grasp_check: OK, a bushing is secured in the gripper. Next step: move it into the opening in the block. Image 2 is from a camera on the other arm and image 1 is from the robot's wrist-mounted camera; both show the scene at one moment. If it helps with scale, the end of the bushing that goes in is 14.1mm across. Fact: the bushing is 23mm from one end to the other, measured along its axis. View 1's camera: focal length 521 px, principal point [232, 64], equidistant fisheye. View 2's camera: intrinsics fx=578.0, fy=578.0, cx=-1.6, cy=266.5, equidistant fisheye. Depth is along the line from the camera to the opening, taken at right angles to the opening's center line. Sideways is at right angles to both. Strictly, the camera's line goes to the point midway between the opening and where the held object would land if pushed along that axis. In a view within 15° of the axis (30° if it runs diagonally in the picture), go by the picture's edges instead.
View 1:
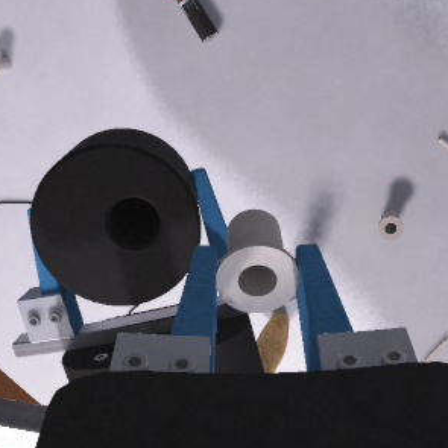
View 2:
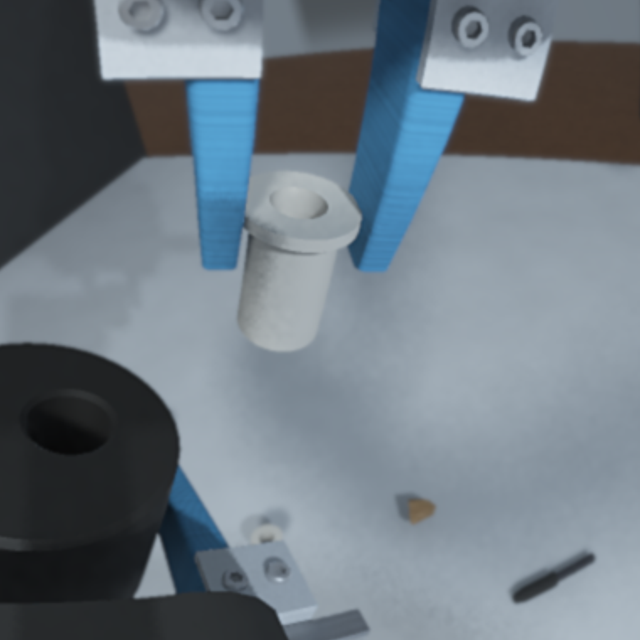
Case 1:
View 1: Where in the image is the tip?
[253, 232]
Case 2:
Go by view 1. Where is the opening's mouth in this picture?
[134, 223]
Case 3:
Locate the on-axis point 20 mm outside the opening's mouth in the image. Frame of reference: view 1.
[128, 245]
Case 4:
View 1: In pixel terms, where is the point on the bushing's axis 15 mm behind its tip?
[256, 262]
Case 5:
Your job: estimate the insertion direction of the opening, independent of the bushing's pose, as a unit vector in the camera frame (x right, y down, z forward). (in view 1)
[-0.11, -0.01, 0.99]
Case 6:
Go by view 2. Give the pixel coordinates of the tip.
[277, 321]
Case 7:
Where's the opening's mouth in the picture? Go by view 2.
[69, 420]
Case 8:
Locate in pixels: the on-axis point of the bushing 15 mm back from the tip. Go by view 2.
[291, 247]
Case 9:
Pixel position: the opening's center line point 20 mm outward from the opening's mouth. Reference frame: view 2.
[77, 328]
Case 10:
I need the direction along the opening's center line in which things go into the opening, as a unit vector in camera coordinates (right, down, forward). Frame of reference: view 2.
[0.00, 0.89, 0.46]
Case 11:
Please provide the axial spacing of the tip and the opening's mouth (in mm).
22.9
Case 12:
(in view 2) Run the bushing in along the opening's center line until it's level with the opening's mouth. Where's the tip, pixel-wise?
[246, 424]
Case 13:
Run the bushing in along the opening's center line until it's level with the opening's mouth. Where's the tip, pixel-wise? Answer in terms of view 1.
[242, 208]
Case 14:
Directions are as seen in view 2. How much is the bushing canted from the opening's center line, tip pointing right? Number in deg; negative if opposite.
5
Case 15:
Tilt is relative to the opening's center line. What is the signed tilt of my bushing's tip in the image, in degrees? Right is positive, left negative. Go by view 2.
5°
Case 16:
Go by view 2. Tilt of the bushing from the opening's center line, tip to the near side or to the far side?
Far side
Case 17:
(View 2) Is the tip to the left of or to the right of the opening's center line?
Right
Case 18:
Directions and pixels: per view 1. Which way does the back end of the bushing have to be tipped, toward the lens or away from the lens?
Toward the lens
